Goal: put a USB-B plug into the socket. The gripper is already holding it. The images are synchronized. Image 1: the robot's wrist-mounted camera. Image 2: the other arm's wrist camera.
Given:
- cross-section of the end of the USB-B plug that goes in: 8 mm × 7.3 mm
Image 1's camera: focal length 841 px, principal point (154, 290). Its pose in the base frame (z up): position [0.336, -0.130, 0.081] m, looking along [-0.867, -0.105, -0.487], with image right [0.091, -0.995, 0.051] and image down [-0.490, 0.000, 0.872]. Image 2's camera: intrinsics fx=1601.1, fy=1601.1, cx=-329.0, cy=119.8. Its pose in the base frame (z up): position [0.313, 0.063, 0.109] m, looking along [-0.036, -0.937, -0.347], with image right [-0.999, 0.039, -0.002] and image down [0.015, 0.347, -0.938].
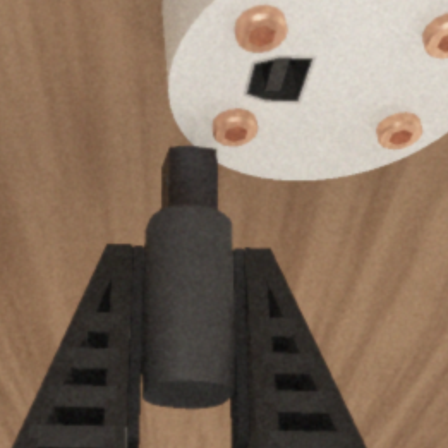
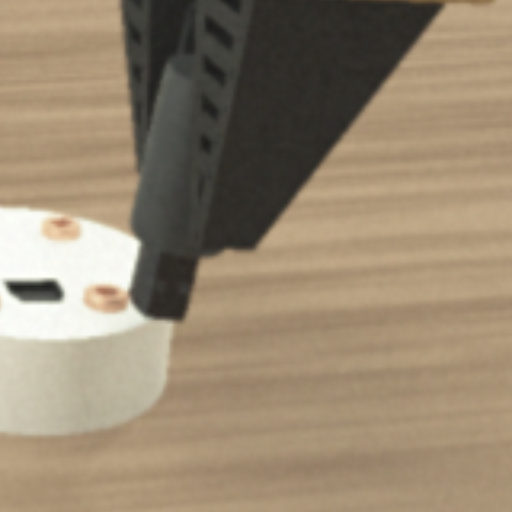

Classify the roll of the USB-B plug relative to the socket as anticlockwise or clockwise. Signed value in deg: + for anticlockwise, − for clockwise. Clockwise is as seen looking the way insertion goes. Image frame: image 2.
-6
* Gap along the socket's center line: 2.2 mm
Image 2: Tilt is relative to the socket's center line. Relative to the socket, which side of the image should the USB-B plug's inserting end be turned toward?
Right
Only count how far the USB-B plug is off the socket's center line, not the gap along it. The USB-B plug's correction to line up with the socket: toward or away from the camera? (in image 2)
Away
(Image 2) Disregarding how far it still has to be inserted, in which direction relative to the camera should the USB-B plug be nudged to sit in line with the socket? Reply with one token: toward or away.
away
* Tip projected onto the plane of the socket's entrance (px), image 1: (187, 147)
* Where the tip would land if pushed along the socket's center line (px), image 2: (157, 322)
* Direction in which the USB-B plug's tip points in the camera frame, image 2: [-0.09, 0.91, 0.40]
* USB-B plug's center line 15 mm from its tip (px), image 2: (180, 219)
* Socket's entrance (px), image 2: (35, 291)
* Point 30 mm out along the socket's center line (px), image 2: (50, 110)
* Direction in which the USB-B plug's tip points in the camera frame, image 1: [0.02, -0.91, 0.41]
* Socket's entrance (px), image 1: (277, 79)
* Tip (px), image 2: (158, 308)
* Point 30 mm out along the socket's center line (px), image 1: (307, 258)
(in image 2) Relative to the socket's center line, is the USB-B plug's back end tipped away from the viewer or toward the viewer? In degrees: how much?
2° toward
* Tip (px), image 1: (188, 158)
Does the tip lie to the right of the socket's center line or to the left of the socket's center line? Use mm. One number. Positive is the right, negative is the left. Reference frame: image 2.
+18.3
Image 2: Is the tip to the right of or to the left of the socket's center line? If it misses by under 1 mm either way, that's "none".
Right
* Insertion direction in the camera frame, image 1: [-0.05, -0.87, 0.49]
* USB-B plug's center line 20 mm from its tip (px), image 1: (187, 274)
